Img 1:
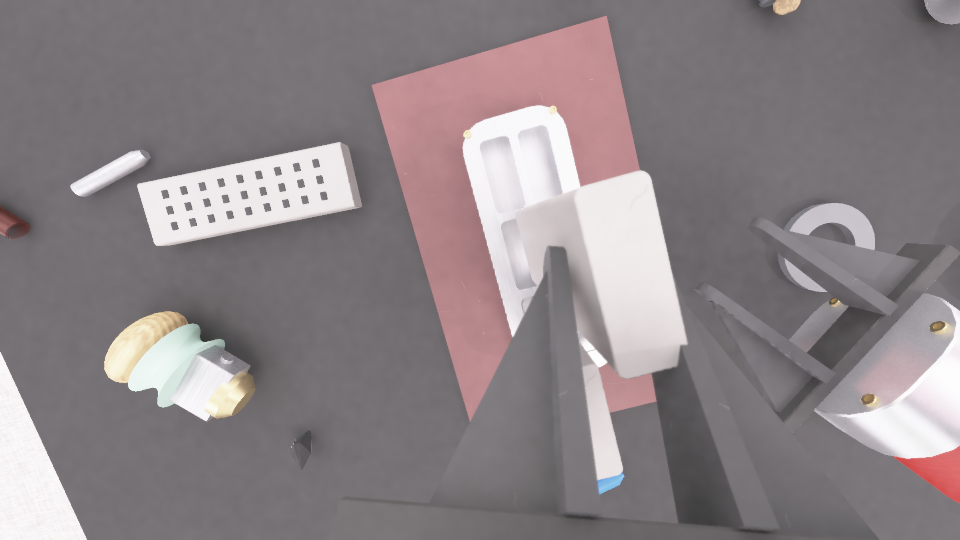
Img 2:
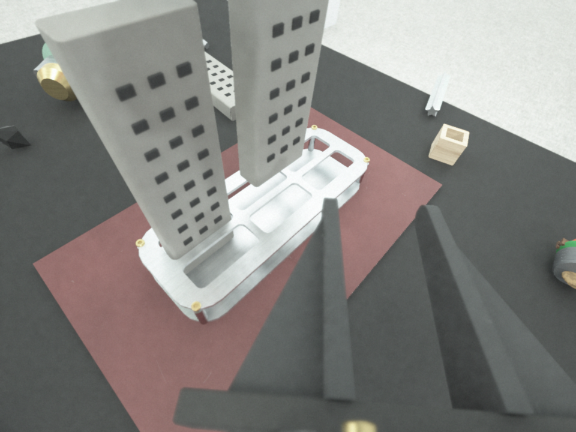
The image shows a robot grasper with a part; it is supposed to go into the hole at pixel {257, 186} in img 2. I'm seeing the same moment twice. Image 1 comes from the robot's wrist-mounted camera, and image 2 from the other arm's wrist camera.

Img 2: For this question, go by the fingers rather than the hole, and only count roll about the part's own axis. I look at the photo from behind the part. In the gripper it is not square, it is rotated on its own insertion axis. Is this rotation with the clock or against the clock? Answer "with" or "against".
against
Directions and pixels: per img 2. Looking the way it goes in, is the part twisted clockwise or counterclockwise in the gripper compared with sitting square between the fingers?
It's twisted counterclockwise in the gripper.
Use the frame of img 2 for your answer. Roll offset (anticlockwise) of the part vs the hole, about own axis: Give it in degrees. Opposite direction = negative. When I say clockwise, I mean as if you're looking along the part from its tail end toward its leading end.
0.3
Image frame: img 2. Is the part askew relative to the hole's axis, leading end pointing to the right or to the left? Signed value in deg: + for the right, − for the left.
-1.3
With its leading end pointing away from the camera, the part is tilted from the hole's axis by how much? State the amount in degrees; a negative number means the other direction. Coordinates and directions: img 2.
0.7
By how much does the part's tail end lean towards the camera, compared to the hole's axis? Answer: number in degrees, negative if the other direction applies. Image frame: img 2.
0.7
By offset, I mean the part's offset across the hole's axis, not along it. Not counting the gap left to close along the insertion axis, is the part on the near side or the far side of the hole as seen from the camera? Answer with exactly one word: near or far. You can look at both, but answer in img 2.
near
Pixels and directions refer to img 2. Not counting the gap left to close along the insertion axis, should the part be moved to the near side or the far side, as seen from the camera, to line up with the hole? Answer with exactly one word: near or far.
far
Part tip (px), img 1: [537, 243]
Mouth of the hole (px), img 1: [523, 253]
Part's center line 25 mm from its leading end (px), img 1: [545, 246]
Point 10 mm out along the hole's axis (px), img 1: [524, 255]
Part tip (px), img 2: [272, 164]
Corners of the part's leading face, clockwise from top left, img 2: [238, 174], [285, 142], [303, 155], [256, 189]
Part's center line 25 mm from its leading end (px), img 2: [274, 129]
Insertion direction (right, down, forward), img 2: [-0.07, 0.59, 0.81]
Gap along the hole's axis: 20.9 mm
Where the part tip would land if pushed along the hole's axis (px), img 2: [271, 187]
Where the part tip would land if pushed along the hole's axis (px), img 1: [532, 241]
